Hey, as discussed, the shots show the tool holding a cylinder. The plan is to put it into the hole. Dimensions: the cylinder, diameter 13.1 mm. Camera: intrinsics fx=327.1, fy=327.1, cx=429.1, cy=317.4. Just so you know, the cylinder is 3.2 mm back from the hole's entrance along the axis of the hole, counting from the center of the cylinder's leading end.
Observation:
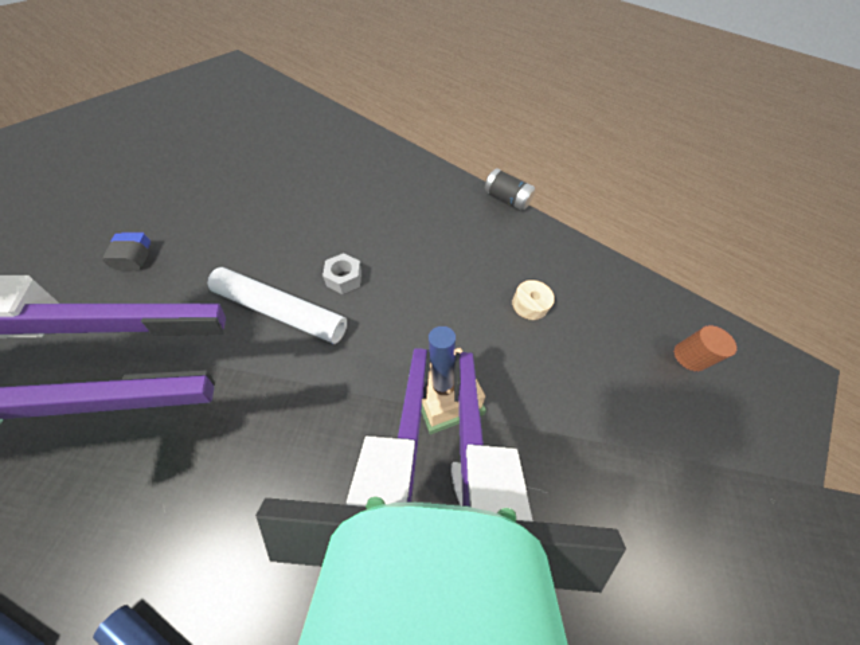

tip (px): (442, 381)
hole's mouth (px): (443, 385)
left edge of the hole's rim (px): (432, 383)
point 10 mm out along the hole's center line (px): (444, 377)
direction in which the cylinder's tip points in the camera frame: [0.04, 0.63, 0.78]
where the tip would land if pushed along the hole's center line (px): (442, 383)
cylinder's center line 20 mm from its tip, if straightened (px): (444, 365)
